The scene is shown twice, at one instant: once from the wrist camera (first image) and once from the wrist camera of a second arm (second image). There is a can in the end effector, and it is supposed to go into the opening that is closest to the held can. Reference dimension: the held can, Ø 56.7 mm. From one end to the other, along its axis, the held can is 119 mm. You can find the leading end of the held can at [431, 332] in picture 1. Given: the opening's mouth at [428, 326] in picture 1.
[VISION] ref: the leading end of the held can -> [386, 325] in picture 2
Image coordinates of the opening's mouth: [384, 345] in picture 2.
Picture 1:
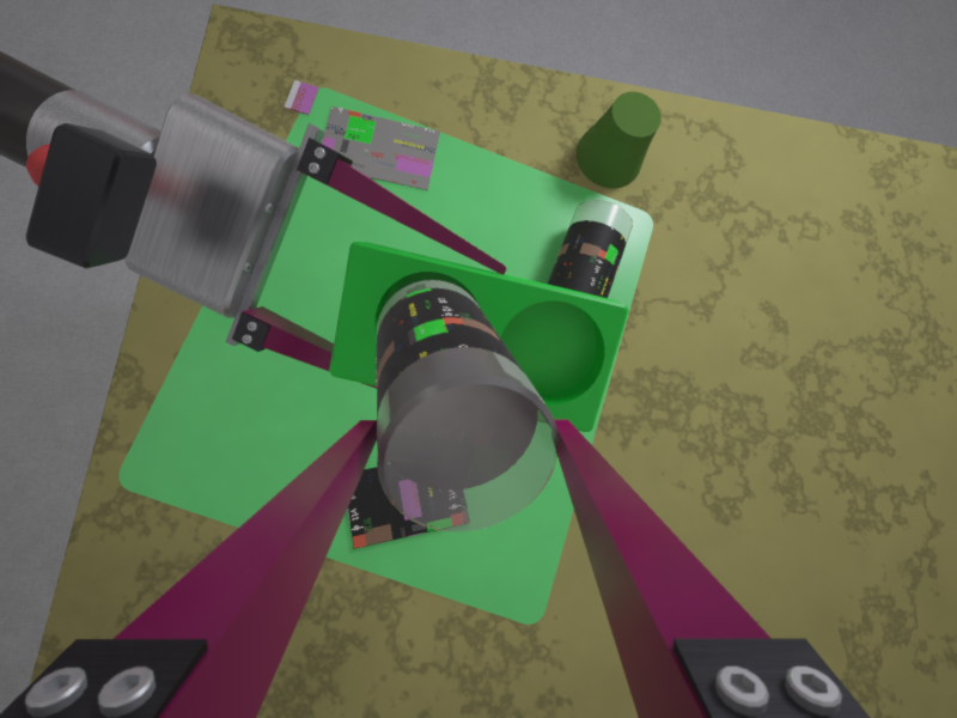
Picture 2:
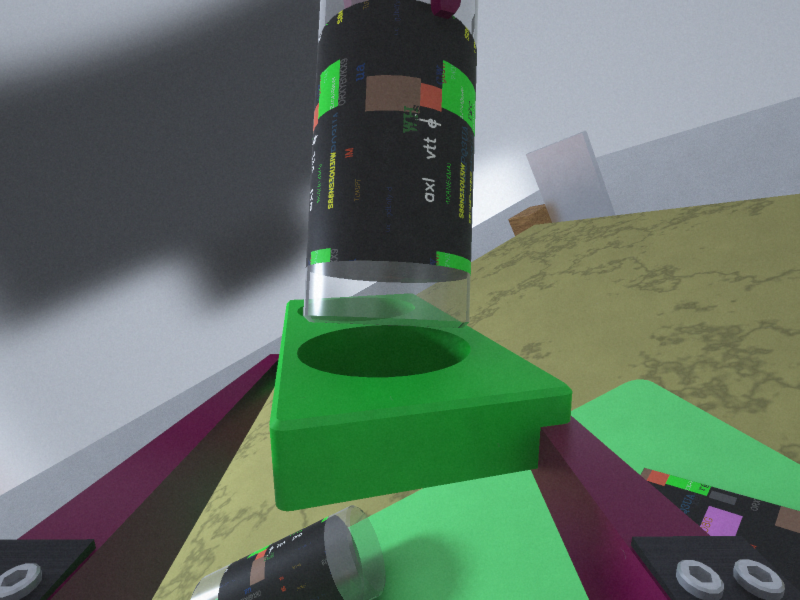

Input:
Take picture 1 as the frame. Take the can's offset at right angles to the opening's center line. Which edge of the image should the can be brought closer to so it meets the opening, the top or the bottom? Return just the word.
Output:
top
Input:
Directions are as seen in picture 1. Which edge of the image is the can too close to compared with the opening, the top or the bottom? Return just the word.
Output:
bottom
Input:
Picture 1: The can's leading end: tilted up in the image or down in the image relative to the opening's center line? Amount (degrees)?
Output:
up, 9 deg
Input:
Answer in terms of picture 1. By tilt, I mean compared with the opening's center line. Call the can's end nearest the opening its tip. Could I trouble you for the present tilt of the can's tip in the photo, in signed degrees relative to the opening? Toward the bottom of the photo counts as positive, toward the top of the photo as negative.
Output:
-9°
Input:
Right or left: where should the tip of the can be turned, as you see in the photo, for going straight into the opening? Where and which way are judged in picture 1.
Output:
right
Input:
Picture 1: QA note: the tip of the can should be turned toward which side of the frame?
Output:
Right
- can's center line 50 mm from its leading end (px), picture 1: [443, 370]
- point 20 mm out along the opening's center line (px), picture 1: [424, 333]
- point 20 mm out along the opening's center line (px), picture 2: [383, 288]
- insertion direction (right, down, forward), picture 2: [0.01, 0.98, 0.18]
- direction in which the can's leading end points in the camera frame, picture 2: [-0.04, 1.00, -0.06]
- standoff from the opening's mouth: 6.7 mm
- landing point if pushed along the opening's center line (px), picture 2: [387, 343]
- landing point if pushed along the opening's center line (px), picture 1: [432, 330]
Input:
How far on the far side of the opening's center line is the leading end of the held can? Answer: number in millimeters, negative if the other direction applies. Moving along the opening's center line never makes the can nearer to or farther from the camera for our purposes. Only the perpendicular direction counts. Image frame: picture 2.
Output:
2.6
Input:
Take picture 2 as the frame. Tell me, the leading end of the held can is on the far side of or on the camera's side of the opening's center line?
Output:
far side
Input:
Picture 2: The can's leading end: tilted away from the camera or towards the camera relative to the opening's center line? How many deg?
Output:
towards, 14 deg
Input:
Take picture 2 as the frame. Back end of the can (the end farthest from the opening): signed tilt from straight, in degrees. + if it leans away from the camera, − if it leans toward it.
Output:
14°
